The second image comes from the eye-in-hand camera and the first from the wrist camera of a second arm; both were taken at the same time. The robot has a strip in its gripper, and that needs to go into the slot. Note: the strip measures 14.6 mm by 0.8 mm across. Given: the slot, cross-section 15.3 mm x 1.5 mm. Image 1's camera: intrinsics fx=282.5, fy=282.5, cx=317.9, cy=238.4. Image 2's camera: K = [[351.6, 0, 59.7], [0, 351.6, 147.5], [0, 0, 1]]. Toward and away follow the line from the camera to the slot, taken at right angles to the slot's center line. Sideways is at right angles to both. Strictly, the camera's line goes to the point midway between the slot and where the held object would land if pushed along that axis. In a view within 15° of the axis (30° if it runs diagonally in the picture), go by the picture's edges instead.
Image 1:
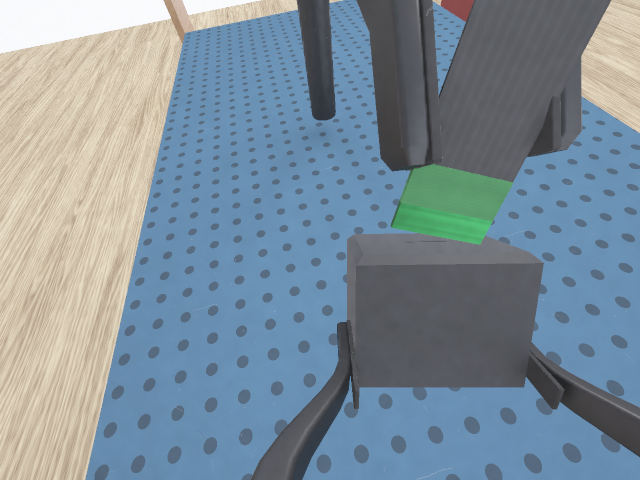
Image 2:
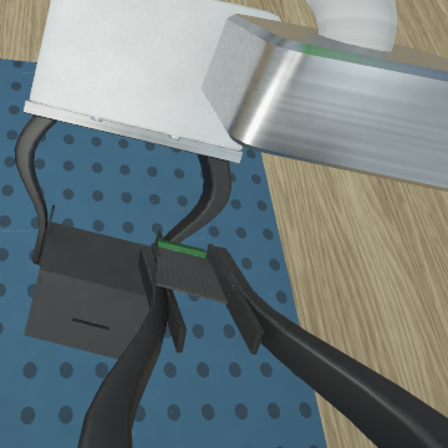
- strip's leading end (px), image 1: [435, 235]
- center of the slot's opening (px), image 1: [428, 241]
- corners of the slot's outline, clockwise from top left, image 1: [404, 241], [450, 240], [452, 241], [406, 242]
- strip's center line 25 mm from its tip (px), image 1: [523, 42]
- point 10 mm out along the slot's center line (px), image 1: [430, 211]
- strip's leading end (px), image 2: [180, 244]
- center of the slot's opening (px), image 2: [90, 324]
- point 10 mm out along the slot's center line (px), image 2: [90, 344]
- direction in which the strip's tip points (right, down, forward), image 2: [0.28, 0.01, 0.96]
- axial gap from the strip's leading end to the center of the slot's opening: 13.1 mm
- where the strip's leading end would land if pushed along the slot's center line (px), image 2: [172, 225]
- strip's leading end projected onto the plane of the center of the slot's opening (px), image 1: [430, 314]
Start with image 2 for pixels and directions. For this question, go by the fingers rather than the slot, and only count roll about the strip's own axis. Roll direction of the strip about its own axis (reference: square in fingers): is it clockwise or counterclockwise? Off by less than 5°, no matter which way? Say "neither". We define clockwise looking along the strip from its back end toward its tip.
clockwise
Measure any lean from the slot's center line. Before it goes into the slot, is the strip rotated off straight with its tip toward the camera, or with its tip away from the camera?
It's rotated with its tip away from the camera.
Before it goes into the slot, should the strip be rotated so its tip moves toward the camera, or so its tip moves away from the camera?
It should be rotated so its tip moves toward the camera.
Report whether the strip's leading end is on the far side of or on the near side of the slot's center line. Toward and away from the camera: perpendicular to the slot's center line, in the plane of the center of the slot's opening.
near side
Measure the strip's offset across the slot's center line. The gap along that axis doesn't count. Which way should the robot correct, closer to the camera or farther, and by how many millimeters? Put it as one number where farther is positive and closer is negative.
+40.6 mm
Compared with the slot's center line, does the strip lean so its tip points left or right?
right
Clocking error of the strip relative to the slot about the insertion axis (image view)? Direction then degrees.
CCW 5.7 deg
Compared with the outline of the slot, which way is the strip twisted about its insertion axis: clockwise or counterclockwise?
It's twisted counterclockwise.
